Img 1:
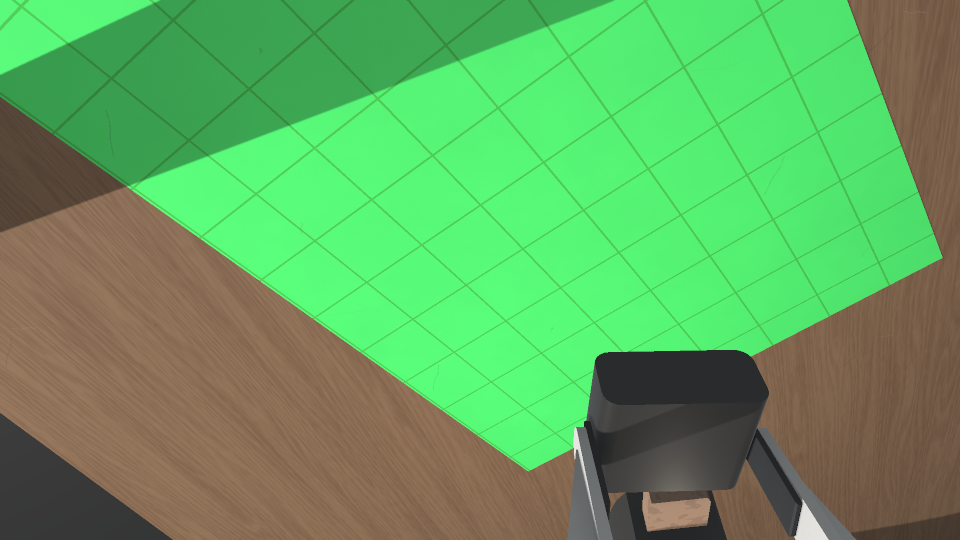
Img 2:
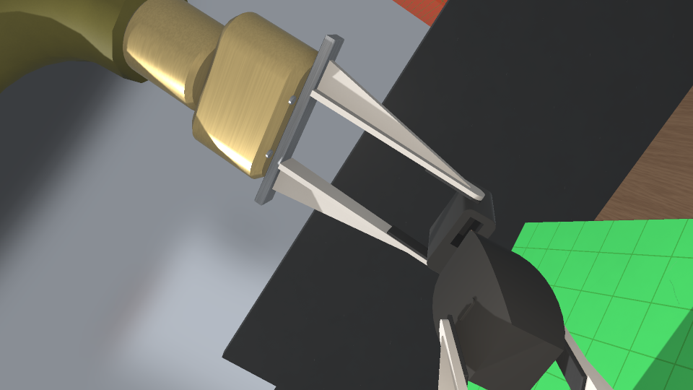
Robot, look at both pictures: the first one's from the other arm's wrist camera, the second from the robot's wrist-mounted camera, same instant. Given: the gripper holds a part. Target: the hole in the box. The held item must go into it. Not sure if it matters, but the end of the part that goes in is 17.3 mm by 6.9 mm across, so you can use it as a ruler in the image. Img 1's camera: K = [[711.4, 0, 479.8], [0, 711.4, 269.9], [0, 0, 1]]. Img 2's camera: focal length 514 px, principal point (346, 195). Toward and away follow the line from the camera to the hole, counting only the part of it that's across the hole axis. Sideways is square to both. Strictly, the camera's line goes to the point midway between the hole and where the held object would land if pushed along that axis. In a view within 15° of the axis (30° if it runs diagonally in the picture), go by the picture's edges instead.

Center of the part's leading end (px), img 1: (676, 490)
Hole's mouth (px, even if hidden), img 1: (685, 466)
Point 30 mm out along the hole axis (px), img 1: (666, 530)
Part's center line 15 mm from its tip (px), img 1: (674, 517)
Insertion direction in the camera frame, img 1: [0.01, -0.80, -0.60]
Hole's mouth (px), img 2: (466, 234)
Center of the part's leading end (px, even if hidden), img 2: (466, 246)
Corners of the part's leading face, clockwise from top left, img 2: (470, 230), (481, 236), (463, 261), (452, 256)
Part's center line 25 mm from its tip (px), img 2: (477, 273)
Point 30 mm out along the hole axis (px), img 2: (467, 268)
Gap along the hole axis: 11.0 mm
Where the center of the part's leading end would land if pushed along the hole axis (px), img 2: (466, 234)
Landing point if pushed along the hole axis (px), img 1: (684, 465)
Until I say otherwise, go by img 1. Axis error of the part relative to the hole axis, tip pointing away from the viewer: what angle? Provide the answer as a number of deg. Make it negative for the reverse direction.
-9
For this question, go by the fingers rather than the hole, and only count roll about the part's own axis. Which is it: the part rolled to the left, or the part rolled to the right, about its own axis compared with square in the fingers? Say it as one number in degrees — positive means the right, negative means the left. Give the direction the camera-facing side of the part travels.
28
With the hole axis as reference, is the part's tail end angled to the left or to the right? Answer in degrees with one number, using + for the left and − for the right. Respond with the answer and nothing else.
-5
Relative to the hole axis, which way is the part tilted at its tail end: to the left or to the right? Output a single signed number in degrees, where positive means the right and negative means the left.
5
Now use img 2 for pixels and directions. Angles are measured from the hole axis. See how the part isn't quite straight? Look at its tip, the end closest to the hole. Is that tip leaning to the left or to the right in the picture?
Left
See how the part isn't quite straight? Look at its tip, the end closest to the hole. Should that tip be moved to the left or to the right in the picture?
Right
